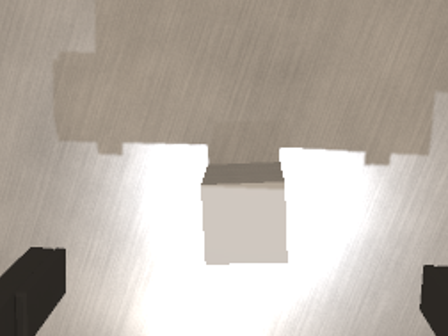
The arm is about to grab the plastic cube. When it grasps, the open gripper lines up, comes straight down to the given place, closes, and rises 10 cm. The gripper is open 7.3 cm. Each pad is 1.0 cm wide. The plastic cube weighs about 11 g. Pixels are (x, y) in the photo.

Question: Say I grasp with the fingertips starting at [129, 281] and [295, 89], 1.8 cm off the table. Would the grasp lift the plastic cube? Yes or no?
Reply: No
